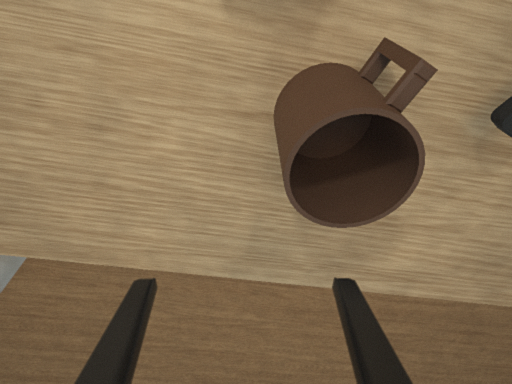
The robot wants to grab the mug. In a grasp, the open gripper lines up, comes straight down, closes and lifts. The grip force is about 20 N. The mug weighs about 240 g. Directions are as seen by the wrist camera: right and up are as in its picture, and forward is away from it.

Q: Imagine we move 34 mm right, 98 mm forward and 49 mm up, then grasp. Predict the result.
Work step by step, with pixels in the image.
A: Open fingertips: (252, 168) and (350, 169)
Their height above the table: 71 mm
Way in: clear.
The fingers overlap it by 22 mm from their tips.
Width at the pads: 4 mm
Once gripped, the pads press on it head-on.
Weight: about 240 g
Center of mass: (339, 129), 44 mm horizontally from the middle of where it's gripped
The pads can hold that.
Answer: It's held firmly, and lifts cleanly.

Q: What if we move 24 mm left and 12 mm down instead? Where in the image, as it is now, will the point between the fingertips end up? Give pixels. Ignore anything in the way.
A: (179, 315)

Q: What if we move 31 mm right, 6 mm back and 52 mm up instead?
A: (334, 137)

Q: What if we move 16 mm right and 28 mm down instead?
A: (289, 358)
